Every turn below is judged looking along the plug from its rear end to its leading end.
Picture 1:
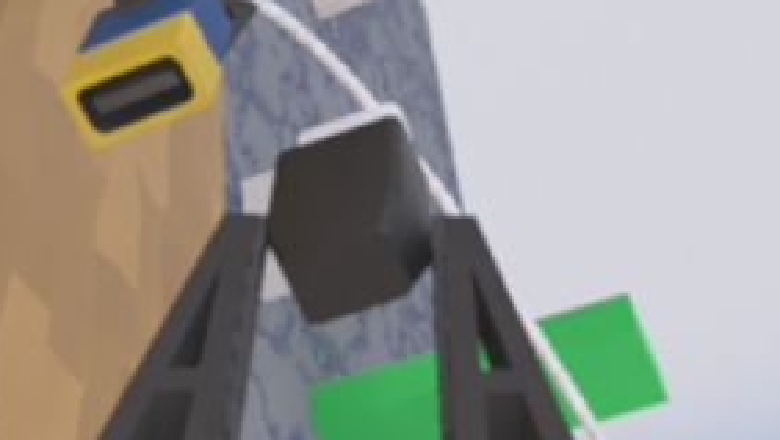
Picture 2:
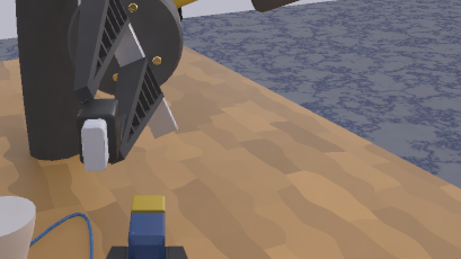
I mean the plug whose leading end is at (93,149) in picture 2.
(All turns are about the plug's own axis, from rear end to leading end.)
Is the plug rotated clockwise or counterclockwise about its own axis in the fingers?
Counterclockwise
